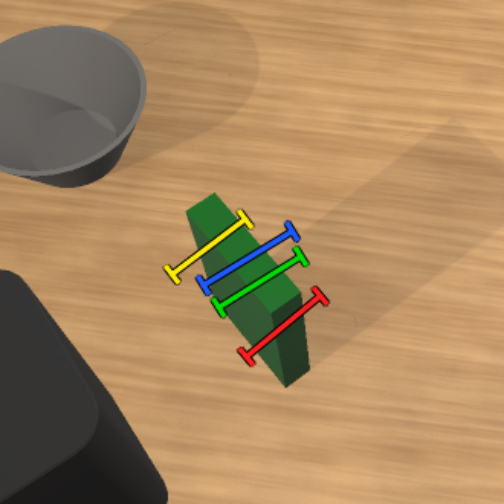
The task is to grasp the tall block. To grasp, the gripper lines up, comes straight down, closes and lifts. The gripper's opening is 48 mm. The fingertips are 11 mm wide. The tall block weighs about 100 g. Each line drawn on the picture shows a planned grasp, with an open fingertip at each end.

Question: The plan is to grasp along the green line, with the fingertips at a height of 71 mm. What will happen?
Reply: It's held firmly, and lifts cleanly.
